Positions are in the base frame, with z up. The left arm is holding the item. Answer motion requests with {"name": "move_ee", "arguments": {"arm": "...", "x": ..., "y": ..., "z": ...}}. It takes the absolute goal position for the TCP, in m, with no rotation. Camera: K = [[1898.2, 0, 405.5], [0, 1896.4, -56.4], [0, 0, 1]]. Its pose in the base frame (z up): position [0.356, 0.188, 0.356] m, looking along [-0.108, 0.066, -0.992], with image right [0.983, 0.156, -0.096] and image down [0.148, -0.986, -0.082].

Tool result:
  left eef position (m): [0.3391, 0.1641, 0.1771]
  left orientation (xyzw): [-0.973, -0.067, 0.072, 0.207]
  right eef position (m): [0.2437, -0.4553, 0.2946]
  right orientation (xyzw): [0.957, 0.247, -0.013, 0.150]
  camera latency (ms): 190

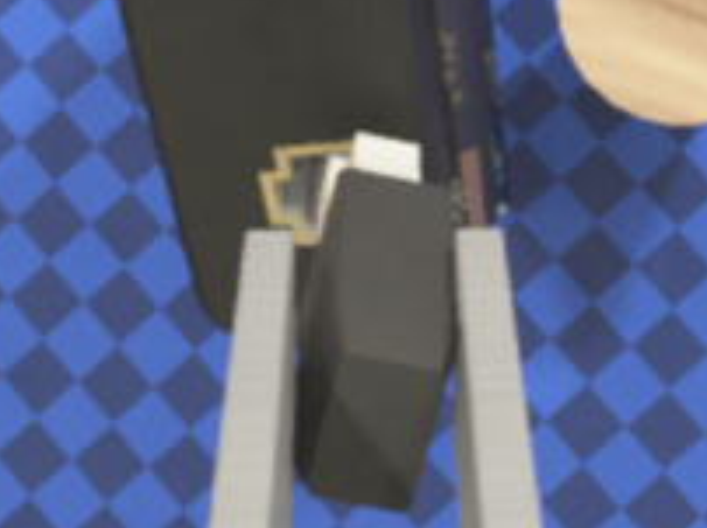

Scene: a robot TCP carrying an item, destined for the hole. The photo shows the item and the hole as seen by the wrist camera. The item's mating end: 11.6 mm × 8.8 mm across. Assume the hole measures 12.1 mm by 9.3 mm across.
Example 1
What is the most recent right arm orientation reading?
[0.957, 0.247, -0.013, 0.150]
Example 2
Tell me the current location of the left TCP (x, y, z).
[0.3391, 0.1641, 0.1771]
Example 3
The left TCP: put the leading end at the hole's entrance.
{"name": "move_ee", "arguments": {"arm": "left", "x": 0.3330, "y": 0.1618, "z": 0.1687}}
